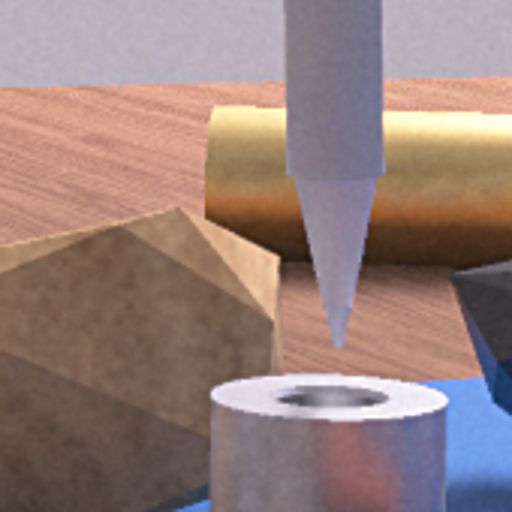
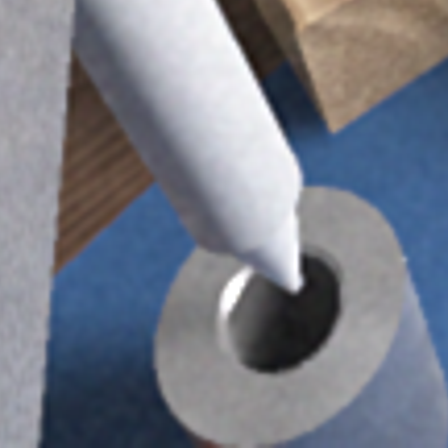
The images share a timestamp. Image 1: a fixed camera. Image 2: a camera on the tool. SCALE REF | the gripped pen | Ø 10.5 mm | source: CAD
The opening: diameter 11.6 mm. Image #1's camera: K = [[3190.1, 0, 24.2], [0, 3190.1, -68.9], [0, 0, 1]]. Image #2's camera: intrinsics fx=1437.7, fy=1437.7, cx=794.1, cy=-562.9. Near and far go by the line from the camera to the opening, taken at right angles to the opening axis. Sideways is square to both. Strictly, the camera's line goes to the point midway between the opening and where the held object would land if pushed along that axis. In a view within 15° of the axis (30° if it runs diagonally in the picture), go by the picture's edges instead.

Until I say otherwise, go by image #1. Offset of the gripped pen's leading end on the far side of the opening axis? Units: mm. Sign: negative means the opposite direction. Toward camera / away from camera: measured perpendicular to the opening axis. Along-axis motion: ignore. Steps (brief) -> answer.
Image #1: bottom at (338, 346), opening at (328, 396)
Image #2: bottom at (294, 286), opening at (282, 308)
Let g be the gap along the axis, d the offset away from image #1's camera, and s the offset to the right in image #1
s ≈ 0.9 mm
In image #1 it looks 5.3 mm out along the axis: 0.98 g + 0.19 d = 5.3
In image #2 it looks 1.8 mm across the axis (right is positive): 0.97 d - 0.23 s = 1.8
Solving: g = 5.0 mm, d = 2.1 mm
Answer: 2.1
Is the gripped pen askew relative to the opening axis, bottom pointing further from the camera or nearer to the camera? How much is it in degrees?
Further, 3°
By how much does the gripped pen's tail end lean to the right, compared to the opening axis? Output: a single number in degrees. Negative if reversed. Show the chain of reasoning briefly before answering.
Bottom at (338, 346)
30 mm back along its center line: (334, 68)
If it were straight, that would be at (341, 66)
The difference has a component of 7.8 px to the left
At about 9.45 px/mm, that's 7.8 / 9.45 = 0.8 mm
Its tail end leans asin(0.8 / 30) = 2° that way, so its bottom points to the right
Answer: -2
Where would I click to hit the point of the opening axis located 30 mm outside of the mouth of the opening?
(332, 115)
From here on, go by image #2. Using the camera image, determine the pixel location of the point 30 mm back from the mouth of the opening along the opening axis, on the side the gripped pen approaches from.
(216, 165)
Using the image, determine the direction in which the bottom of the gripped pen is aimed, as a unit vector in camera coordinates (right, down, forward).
[0.05, 0.80, 0.59]
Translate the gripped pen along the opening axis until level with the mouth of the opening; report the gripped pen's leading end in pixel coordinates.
(304, 308)
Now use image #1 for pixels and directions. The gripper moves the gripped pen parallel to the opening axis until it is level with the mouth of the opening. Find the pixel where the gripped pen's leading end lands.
(337, 393)
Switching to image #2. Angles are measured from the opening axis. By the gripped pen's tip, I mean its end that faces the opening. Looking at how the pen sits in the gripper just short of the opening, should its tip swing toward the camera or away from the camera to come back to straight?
Its tip should swing 2° away from the camera.
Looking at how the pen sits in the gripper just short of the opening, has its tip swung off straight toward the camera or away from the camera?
Its tip has swung 2° toward the camera.
